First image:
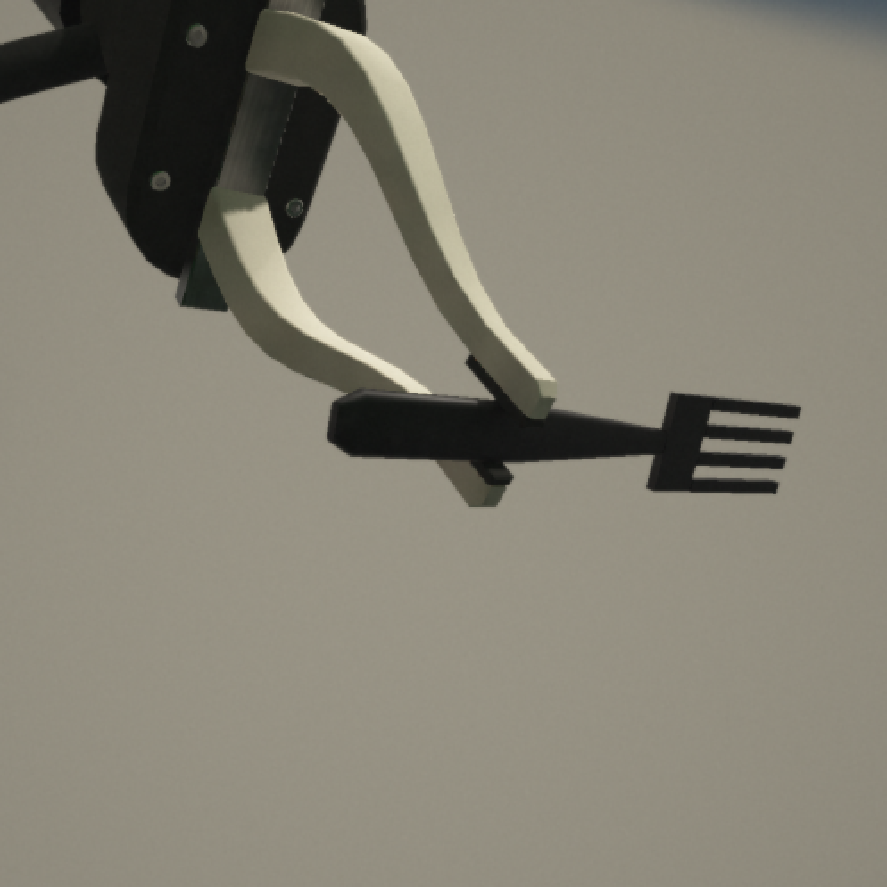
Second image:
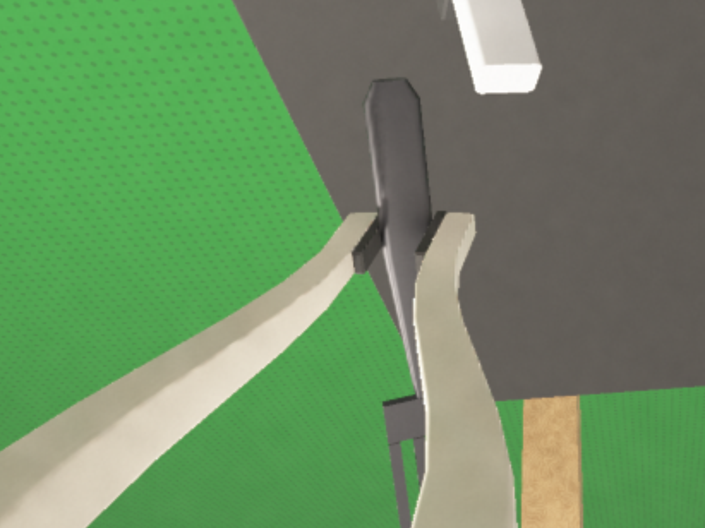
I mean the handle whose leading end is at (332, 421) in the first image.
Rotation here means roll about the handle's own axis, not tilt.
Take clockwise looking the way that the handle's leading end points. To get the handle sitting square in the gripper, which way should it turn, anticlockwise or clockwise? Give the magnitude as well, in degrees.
Anticlockwise, 22 degrees
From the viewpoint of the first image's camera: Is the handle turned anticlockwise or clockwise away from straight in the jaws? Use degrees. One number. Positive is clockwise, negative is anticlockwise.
-22
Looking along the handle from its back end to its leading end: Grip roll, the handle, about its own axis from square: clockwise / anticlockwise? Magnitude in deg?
Clockwise, 22 degrees
